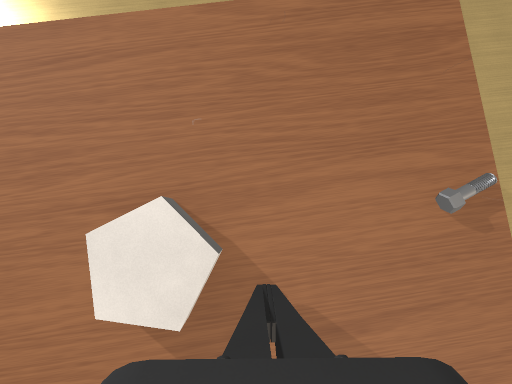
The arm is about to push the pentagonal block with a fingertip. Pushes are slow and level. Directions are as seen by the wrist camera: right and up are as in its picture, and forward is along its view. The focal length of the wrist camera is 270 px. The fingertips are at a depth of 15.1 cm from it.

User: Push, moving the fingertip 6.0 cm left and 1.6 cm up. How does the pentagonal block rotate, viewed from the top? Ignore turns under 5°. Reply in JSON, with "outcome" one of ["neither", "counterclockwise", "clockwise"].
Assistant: {"outcome": "neither"}

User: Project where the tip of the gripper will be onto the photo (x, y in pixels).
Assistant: [159, 264]

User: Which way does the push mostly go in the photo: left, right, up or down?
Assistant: left

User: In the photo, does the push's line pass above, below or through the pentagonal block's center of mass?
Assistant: Through it
